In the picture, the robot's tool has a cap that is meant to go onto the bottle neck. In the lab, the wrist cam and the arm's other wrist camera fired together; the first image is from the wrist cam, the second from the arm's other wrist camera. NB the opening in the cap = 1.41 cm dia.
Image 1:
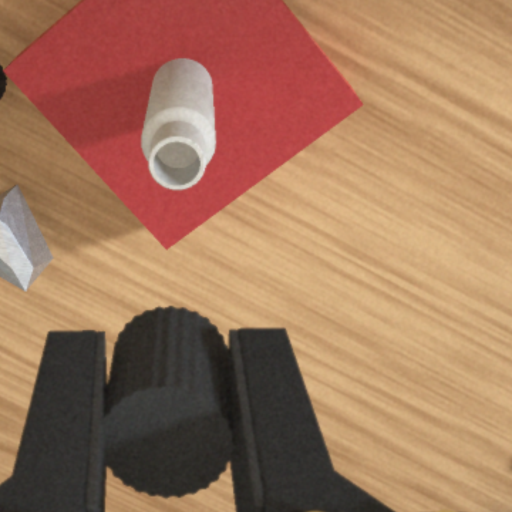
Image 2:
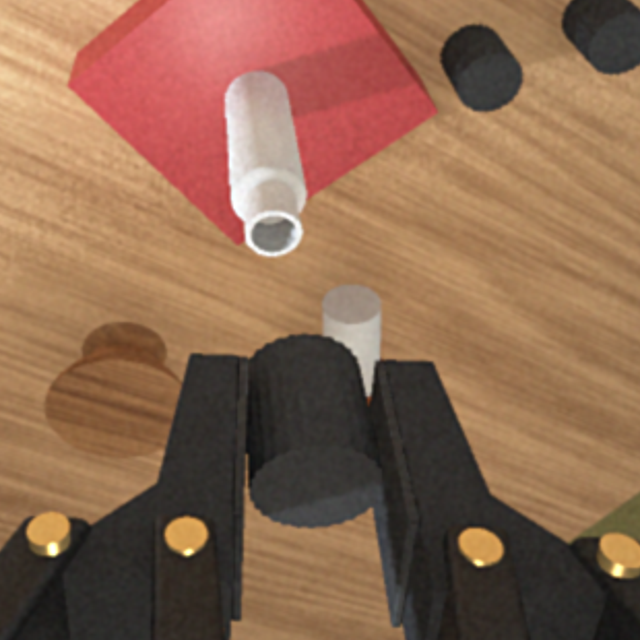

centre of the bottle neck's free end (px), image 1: (176, 163)
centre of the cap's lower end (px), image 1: (170, 356)
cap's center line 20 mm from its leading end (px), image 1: (166, 437)
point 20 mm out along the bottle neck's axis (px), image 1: (174, 198)
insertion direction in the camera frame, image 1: [0.05, -0.31, 0.95]
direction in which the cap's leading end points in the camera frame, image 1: [0.05, -0.32, 0.95]
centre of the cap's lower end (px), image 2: (301, 376)
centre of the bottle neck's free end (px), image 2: (273, 234)
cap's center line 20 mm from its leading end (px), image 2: (315, 481)
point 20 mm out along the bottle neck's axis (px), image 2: (281, 293)
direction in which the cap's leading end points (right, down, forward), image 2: [-0.03, -0.60, 0.80]
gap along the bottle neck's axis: 55.2 mm
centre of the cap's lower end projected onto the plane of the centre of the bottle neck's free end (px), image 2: (274, 185)
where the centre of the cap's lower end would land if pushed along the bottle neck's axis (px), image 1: (178, 218)
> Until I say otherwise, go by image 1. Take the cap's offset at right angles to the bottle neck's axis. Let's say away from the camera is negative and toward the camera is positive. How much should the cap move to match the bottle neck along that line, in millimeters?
+13.3 mm
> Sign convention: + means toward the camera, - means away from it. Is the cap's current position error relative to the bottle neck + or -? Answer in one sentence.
The error is -.
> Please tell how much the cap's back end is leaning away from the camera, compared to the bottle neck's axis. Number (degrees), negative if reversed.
0.3
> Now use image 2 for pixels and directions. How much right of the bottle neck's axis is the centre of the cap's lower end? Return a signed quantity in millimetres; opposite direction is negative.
1.5
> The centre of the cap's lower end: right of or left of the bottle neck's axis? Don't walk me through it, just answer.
right
